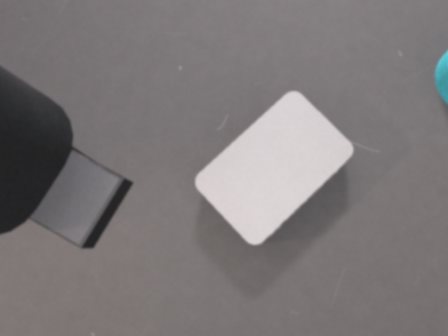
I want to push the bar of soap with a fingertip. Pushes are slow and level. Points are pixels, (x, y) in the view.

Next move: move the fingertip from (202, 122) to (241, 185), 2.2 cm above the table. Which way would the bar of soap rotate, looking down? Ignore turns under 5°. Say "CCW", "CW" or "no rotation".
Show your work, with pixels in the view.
In the view, it goes mostly down.
The center of mass is at (274, 169).
The push's line passes left of the center of mass.
Pushing down, left of the center of mass, turns it counterclockwise.
Answer: CCW
